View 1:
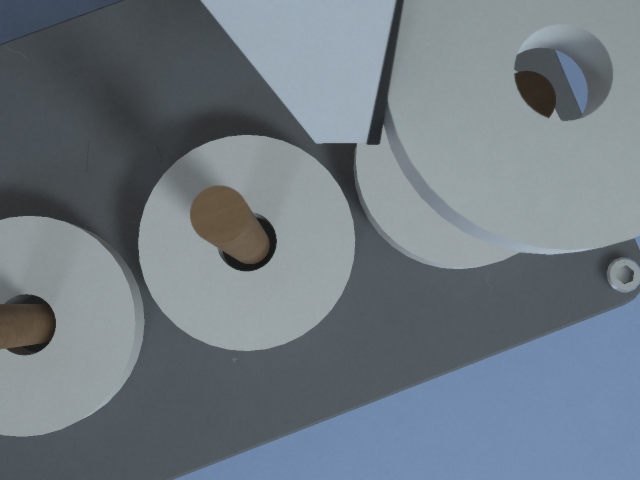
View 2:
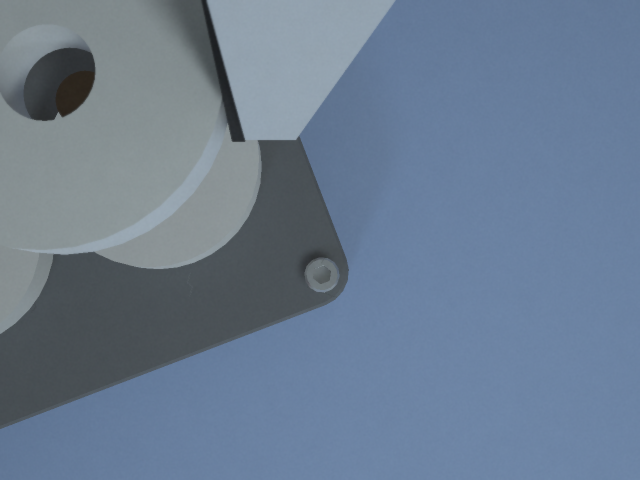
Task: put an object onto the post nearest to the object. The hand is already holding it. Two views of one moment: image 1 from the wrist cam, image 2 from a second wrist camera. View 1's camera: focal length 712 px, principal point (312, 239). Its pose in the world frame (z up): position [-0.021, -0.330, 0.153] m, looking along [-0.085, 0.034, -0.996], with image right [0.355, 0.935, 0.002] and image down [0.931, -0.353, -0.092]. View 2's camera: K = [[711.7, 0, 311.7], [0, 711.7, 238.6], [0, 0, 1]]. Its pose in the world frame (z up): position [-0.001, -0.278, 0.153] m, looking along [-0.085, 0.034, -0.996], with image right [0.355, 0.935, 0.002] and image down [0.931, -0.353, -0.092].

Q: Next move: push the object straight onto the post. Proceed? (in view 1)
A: Yes. It's lined up and straight, so push it straight on.
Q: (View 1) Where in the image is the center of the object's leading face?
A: (542, 91)
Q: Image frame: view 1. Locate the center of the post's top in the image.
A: (527, 98)
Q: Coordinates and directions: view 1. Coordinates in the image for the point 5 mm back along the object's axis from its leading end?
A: (556, 78)
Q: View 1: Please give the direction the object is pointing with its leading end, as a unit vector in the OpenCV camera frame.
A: [0.00, 0.09, 1.00]
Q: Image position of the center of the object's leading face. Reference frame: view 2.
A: (68, 91)
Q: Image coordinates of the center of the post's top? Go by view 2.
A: (84, 98)
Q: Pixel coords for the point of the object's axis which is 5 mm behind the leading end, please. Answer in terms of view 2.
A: (53, 78)
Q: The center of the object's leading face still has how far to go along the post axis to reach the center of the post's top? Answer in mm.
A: 5.8 mm
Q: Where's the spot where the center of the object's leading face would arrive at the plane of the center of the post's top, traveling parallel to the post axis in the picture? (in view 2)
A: (84, 105)
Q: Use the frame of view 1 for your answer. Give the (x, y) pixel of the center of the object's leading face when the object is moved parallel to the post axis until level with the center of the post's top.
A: (527, 105)
